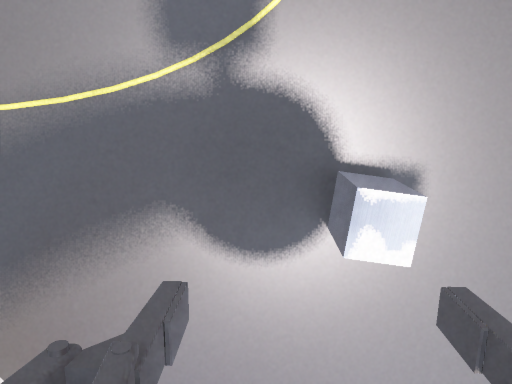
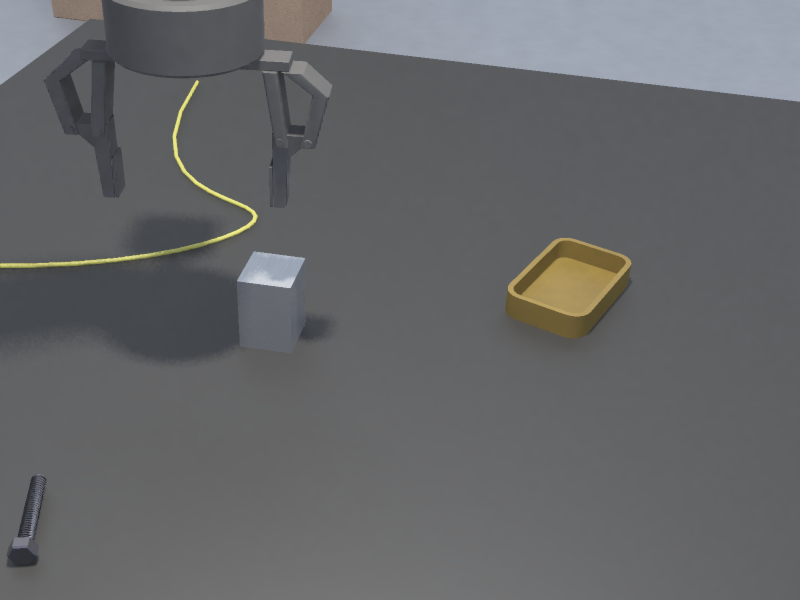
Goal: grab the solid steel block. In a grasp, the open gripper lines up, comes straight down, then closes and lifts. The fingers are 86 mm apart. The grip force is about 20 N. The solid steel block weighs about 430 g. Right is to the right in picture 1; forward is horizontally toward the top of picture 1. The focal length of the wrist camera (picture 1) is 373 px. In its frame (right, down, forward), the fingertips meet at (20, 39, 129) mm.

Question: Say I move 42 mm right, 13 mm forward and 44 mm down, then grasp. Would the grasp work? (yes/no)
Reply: no

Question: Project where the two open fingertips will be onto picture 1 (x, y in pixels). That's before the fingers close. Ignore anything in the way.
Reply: (300, 228) and (492, 231)

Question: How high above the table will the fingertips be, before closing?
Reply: 57 mm

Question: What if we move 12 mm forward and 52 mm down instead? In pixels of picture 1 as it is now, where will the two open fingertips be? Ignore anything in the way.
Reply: (209, 222) and (390, 225)

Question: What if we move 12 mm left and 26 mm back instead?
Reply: (158, 365) and (396, 371)
